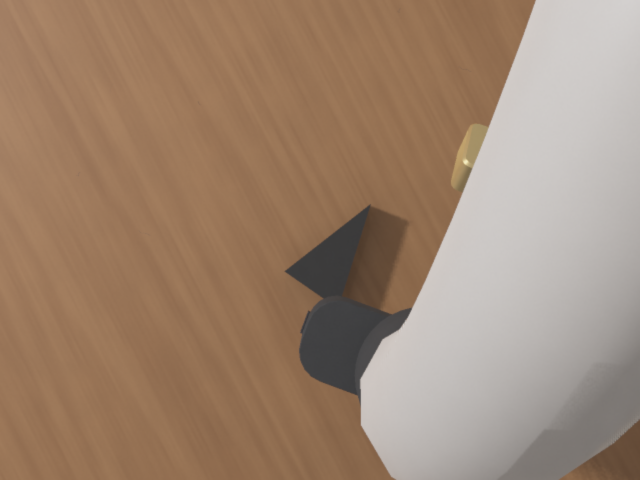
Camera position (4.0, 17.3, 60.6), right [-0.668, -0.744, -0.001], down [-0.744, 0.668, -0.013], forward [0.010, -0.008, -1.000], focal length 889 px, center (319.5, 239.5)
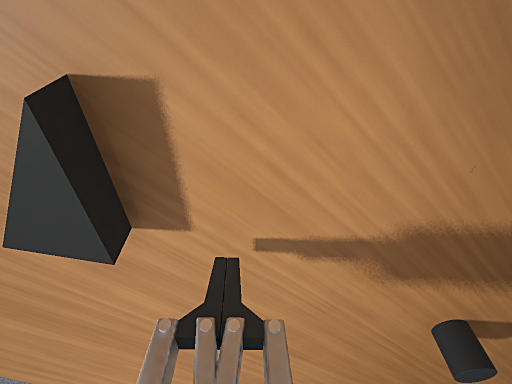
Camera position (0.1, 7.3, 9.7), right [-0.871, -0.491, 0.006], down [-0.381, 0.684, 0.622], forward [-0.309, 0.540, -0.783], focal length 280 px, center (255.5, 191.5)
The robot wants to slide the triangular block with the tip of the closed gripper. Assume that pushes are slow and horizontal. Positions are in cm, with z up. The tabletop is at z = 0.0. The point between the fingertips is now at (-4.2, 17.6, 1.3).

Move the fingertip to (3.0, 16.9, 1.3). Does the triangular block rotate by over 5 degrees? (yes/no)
no
